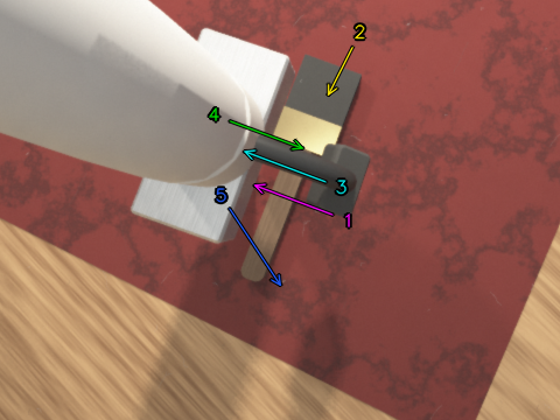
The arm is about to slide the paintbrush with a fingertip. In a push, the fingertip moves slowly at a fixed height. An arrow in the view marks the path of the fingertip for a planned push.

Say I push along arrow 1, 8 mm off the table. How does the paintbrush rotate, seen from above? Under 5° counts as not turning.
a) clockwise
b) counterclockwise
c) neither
a
